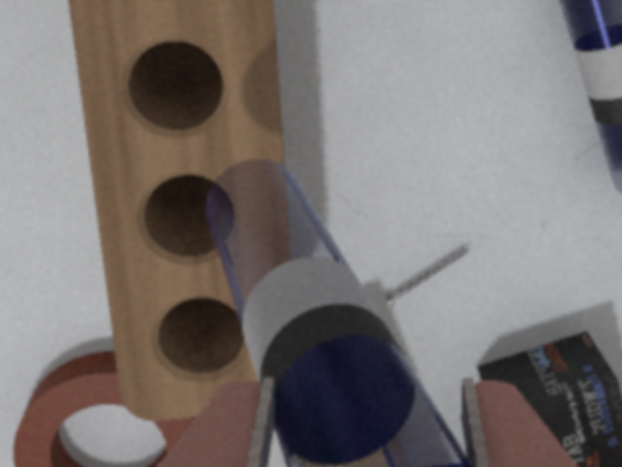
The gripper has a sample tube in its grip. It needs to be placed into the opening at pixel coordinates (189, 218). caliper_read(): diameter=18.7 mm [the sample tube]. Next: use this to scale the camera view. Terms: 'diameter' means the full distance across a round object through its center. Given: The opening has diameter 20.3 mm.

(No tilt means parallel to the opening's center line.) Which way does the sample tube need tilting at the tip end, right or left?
Right

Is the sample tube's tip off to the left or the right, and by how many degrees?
The left, 10°

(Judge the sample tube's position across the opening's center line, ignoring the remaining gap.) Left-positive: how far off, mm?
-12.9 mm

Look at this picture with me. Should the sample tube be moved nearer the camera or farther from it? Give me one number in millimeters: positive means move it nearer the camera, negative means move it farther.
-17.4 mm

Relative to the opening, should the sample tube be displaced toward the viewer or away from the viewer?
Away from the viewer

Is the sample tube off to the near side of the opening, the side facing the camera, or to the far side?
near
